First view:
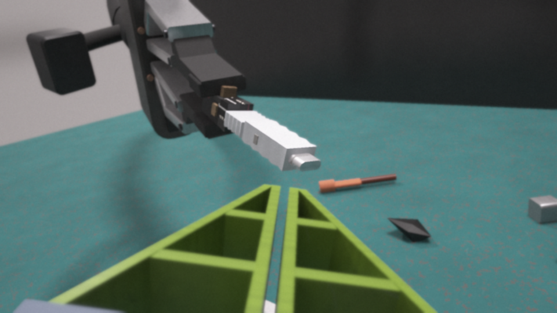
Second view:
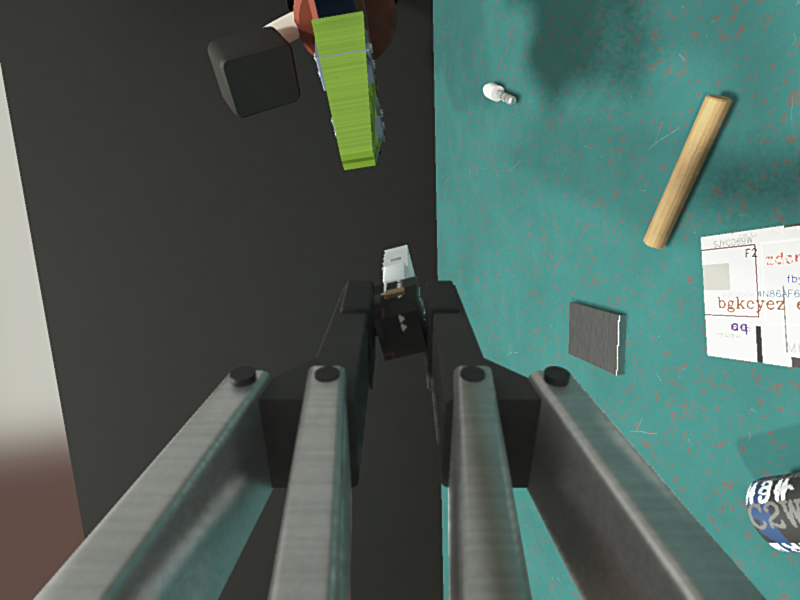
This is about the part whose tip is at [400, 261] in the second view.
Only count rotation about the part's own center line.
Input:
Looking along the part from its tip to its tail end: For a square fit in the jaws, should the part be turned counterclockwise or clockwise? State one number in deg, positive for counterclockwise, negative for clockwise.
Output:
+15

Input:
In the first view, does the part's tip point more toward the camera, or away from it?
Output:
toward
